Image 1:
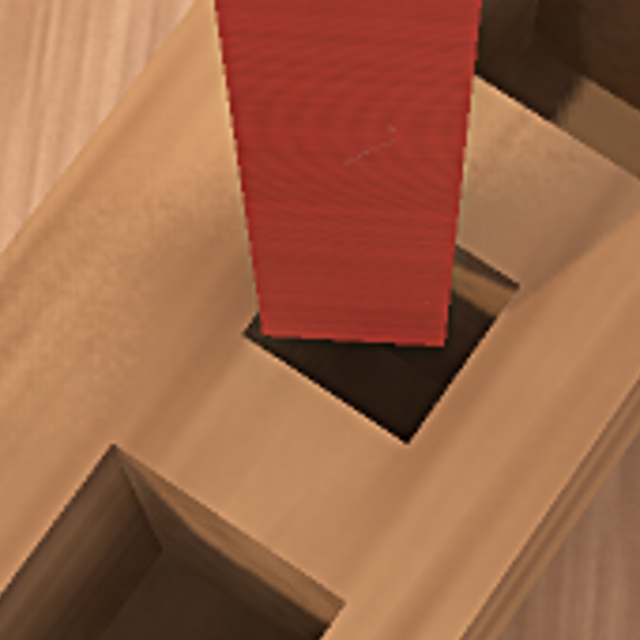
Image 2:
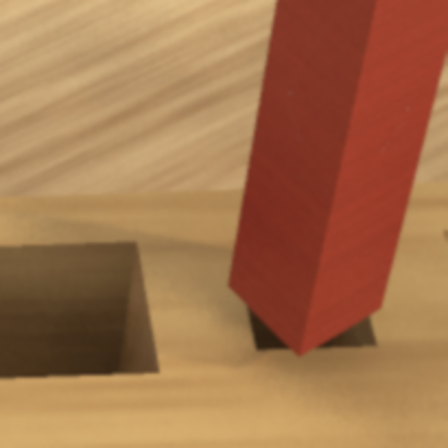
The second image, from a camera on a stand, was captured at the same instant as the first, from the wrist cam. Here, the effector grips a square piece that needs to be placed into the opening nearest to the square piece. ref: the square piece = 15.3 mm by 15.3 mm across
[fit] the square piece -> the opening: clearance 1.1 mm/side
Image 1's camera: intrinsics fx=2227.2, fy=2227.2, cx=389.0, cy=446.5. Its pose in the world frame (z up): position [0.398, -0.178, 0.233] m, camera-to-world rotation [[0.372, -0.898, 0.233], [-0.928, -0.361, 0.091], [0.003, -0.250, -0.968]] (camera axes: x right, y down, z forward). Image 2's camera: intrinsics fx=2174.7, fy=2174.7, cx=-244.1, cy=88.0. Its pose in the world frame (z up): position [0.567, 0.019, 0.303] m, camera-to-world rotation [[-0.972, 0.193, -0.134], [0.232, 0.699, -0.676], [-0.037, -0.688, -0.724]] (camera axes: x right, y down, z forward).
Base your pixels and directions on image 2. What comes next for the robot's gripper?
Twist the square piece 31 deg clockwise, as seen from its top. Move the square piece 4 mm to the far side. Then slide it straight in.
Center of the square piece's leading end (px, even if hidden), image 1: [359, 258]
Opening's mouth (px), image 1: [381, 309]
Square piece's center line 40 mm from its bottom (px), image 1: [357, 54]
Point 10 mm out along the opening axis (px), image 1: [381, 272]
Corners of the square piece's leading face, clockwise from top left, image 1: [283, 176], [446, 186], [437, 341], [271, 331]
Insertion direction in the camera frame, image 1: [0.00, 0.25, 0.97]
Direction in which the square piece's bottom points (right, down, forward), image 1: [-0.01, 0.26, 0.96]
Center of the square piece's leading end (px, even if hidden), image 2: [303, 299]
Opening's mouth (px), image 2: [305, 300]
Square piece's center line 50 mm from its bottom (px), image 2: [355, 56]
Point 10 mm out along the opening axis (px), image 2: [315, 256]
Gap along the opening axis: 4 mm
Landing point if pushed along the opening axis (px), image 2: [298, 319]
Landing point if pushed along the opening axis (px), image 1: [360, 275]
